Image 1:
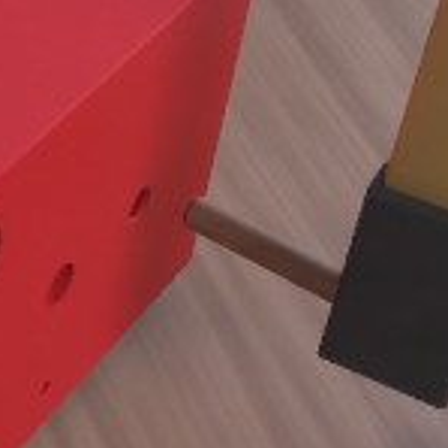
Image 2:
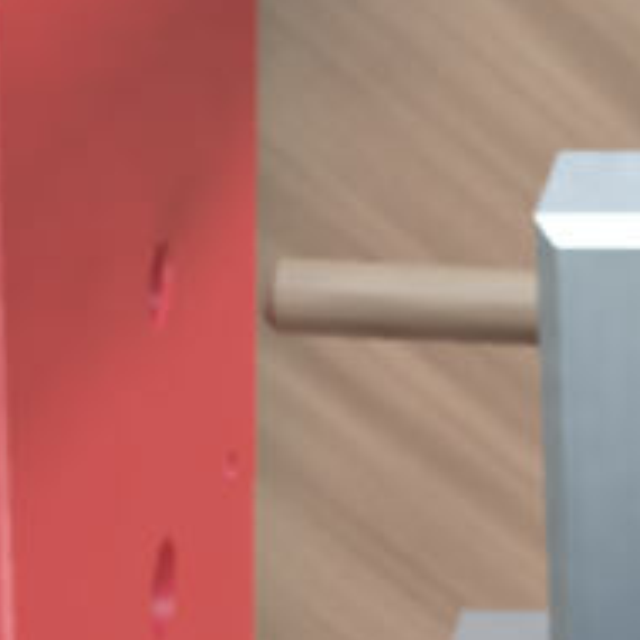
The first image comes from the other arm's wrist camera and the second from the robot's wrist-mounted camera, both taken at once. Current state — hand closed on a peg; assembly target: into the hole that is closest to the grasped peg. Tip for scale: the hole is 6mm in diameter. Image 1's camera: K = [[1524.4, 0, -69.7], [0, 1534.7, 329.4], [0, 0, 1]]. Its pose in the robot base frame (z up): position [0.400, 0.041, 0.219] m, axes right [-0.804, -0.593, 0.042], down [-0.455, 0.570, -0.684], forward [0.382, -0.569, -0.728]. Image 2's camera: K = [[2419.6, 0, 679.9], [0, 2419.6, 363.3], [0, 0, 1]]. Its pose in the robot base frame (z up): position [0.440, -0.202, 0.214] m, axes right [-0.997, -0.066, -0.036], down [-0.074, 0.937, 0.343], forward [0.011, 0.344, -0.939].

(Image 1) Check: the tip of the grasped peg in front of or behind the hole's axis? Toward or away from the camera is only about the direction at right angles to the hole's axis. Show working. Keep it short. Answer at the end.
Image 1: tip at x=189, y=209, hole at x=139, y=204
Image 2: tip at x=267, y=295, hole at x=160, y=285
Let g be the gap along the axis, d the offset away from image 1's camera, and s the offset downward in image 1
s ≈ -2.9 mm
In image 1 it looks 7.8 mm out along the axis: 0.95 g + 0.3 d = 7.8
In image 2 it looks 0.2 mm across the axis (down is positive): -0.91 d + 0.41 s = 0.2
Solving: g = 8.7 mm, d = -1.5 mm
Answer: in front

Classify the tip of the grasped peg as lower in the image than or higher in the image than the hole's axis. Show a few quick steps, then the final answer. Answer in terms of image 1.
Tip at x=189, y=209, hole at x=139, y=204
Gap along the axis ≈ 8.7 mm
Pushed straight in, it lands at x=145, y=187
Its miss has a component of 17.2 px toward the top of the picture
Scale that way ≈ 5.89 px/mm
Offset = 17.2 / 5.89 = 2.9 mm
Answer: higher

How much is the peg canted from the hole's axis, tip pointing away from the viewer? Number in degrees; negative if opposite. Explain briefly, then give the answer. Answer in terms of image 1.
If it were straight, the peg would be seen about 74° from end-on
It's seen about 76° from end-on
Its tail end leans 76 - 74 = 2° away from the viewer, so its tip points toward the viewer
Answer: -2

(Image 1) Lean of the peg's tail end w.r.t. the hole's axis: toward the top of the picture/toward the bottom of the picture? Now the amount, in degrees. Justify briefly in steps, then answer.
Tip at x=189, y=209
20 mm back along its center line: x=294, y=264
If it were straight, that would be at x=294, y=261
The difference has a component of 2.9 px toward the bottom of the picture
At about 6.16 px/mm, that's 2.9 / 6.16 = 0.5 mm
Its tail end leans asin(0.5 / 20) = 1° that way, so its tip points toward the top of the picture
Answer: down, 1°
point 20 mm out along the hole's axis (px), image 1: x=241, y=255
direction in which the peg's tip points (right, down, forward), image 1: [-0.81, -0.48, 0.34]
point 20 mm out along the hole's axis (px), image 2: x=425, y=305
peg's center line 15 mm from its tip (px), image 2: x=471, y=305
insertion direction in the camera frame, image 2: [-1.00, -0.07, 0.01]
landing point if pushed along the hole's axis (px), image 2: x=150, y=287
